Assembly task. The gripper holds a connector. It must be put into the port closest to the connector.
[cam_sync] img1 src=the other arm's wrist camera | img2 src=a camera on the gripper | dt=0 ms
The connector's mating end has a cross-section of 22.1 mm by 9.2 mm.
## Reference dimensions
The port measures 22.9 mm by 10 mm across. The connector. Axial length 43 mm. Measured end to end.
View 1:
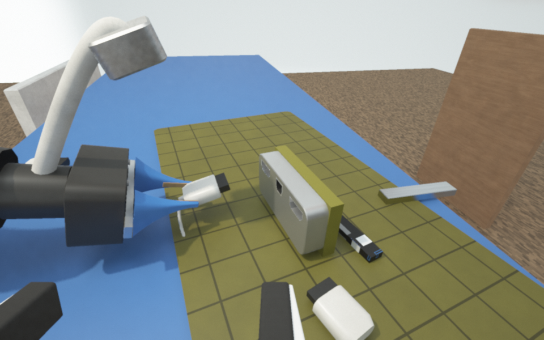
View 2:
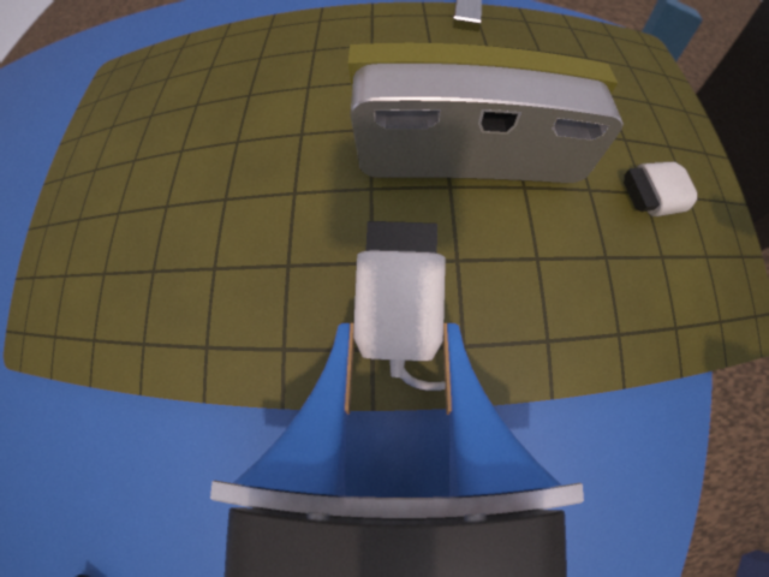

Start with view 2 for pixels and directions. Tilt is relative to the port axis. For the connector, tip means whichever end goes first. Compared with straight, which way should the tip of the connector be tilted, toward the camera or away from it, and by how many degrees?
Away from the camera, 12°
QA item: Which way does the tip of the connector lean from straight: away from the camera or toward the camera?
The tip leans 12° toward the camera.
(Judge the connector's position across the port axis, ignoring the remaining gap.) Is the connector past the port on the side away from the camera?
Yes
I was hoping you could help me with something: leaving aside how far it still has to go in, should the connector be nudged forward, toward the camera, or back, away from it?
forward
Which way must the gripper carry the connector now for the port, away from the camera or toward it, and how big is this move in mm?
Toward the camera, 7 mm.
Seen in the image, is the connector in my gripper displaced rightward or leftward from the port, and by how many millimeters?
Leftward, 2 mm
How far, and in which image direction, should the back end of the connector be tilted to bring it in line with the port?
2° to the right
